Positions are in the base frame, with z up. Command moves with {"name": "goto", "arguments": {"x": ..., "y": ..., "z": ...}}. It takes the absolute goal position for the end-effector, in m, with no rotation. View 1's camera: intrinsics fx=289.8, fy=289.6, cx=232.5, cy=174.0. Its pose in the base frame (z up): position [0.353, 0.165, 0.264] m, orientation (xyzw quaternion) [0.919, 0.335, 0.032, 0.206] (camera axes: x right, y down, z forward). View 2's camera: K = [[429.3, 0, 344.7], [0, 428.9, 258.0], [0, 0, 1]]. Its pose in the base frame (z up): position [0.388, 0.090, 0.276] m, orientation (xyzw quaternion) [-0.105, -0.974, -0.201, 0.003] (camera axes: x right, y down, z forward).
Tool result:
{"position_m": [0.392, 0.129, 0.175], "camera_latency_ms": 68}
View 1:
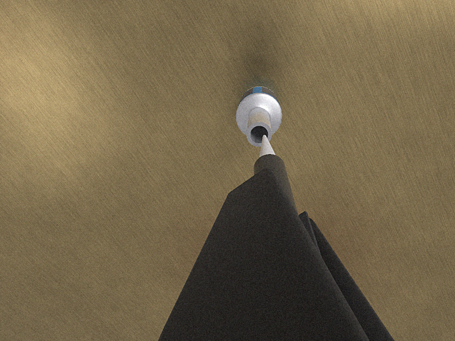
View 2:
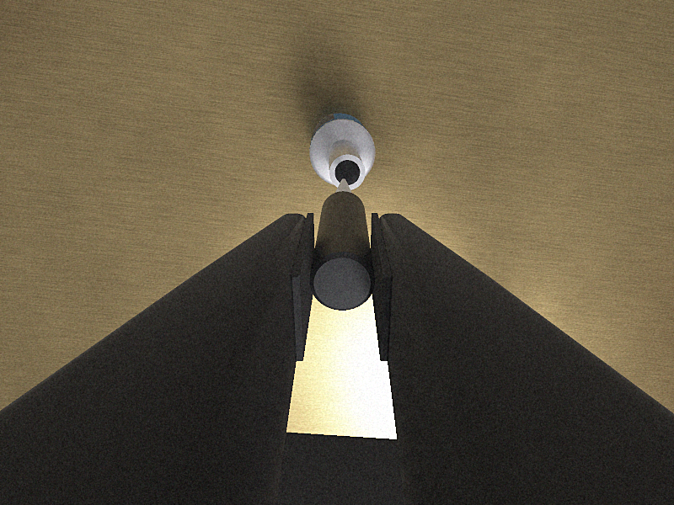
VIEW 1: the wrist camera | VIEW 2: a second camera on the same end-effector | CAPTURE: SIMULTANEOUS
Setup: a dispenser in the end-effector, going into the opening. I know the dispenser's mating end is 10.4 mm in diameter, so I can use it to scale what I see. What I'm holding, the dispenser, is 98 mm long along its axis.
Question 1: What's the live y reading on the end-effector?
0.129
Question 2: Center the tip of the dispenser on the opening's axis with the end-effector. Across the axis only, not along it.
{"name": "goto", "arguments": {"x": 0.390, "y": 0.127, "z": 0.175}}
